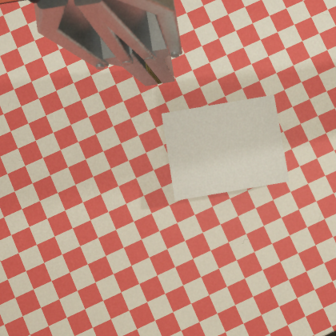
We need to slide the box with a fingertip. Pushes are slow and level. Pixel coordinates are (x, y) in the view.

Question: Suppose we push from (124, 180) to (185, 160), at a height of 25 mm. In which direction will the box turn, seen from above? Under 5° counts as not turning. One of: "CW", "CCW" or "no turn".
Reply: no turn

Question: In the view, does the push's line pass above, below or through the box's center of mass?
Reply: Through it

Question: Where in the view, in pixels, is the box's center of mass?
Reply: (225, 149)
